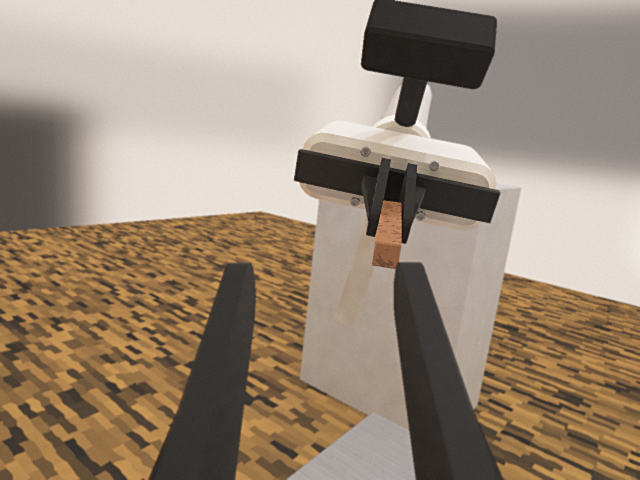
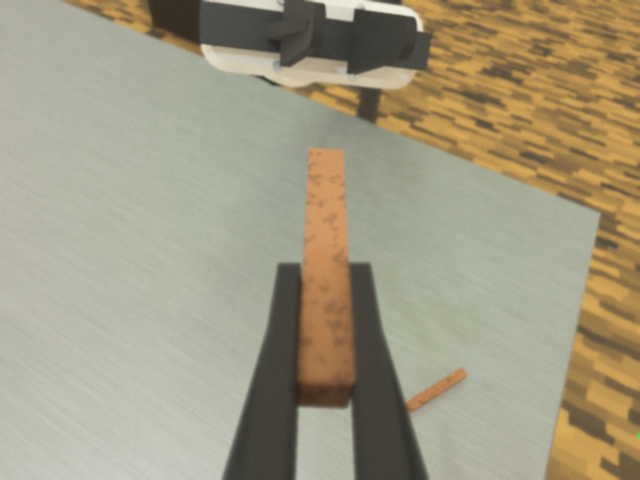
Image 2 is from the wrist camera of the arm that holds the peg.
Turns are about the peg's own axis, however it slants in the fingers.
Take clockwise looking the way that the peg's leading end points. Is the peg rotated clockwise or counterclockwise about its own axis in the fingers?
Clockwise
